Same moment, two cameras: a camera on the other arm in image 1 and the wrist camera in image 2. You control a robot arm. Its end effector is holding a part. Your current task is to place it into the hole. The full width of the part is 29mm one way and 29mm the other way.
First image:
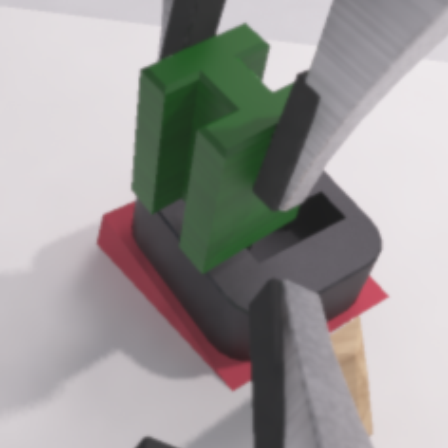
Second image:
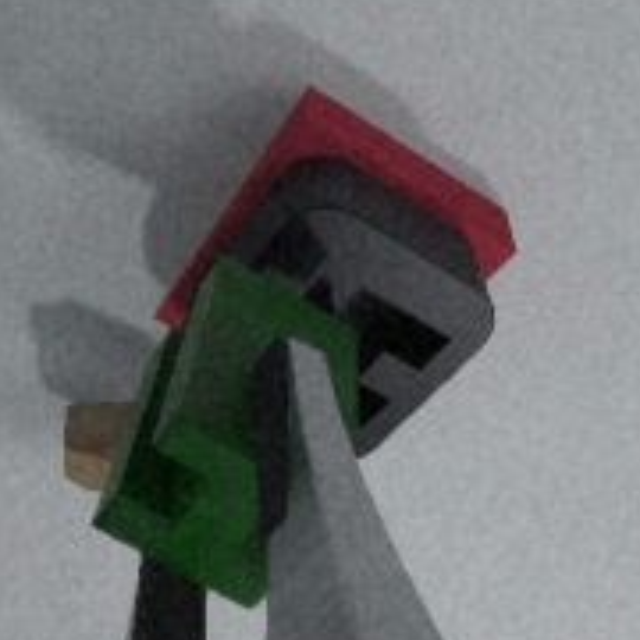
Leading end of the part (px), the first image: (212, 206)
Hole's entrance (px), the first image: (268, 199)
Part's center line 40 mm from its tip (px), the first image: (234, 94)
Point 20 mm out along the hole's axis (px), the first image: (284, 149)
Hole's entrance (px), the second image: (346, 352)
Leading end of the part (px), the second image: (251, 340)
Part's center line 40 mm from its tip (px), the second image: (221, 501)
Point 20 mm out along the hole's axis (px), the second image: (351, 421)
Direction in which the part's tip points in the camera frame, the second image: [0.15, -0.44, 0.89]
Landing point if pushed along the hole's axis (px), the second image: (254, 305)
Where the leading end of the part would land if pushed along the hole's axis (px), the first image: (205, 234)
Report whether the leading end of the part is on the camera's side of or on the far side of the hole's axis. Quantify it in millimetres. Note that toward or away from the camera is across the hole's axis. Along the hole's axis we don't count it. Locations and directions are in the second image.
Camera's side, 12 mm
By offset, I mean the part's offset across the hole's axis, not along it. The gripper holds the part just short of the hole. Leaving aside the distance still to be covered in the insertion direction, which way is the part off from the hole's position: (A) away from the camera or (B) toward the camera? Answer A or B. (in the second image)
B
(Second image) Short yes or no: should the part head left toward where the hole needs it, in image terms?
No
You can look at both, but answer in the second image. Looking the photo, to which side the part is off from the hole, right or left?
Left
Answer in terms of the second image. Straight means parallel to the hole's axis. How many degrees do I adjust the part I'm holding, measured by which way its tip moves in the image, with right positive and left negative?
-3°
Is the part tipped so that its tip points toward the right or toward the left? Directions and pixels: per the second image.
Its tip points toward the right.
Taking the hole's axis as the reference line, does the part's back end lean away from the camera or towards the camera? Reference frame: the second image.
Towards
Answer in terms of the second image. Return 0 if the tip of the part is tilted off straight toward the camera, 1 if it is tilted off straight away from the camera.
1
